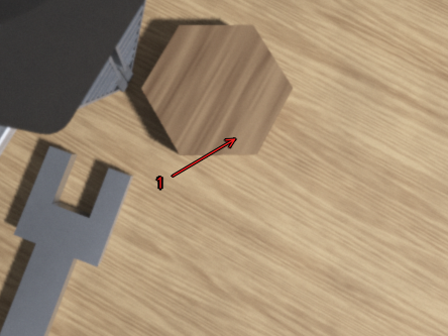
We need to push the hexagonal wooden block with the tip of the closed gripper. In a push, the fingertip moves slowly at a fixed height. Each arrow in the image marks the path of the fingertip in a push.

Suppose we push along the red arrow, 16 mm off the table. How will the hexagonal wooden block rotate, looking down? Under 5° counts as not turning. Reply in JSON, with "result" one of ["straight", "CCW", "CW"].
{"result": "CCW"}
